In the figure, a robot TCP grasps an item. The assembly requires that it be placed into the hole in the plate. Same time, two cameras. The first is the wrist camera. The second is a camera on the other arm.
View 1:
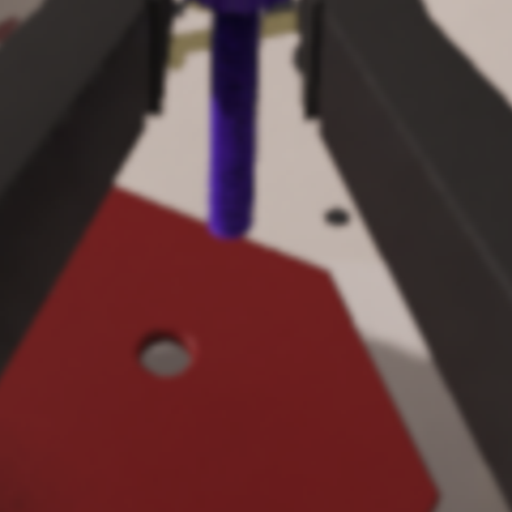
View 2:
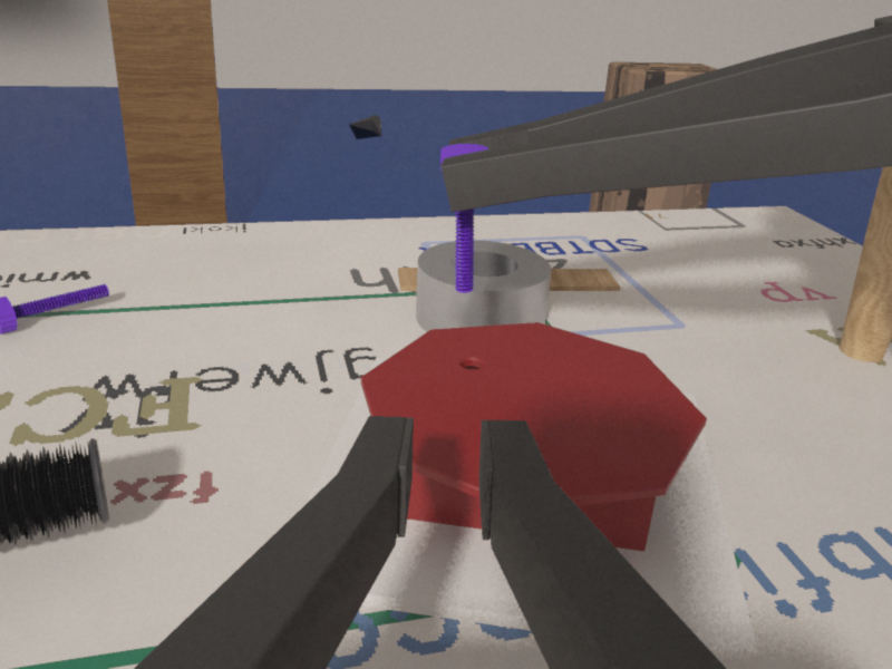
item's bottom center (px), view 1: (231, 223)
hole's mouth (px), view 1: (166, 351)
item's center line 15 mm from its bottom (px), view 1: (233, 117)
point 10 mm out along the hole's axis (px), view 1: (165, 297)
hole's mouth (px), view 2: (471, 363)
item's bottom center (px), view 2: (464, 289)
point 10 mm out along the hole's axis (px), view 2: (474, 330)
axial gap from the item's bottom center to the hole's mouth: 18.3 mm
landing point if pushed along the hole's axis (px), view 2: (460, 350)
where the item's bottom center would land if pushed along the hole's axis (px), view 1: (228, 329)
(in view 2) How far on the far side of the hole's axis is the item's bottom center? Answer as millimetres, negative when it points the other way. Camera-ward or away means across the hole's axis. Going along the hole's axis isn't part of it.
6.9
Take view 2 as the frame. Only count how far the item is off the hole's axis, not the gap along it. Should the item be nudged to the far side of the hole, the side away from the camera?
No
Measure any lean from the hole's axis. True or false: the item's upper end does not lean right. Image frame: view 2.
true
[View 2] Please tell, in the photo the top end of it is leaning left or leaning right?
left
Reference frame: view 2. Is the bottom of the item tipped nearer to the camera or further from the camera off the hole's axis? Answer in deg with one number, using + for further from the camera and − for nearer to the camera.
0
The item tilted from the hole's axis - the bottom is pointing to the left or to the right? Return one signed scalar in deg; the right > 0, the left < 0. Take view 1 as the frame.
0
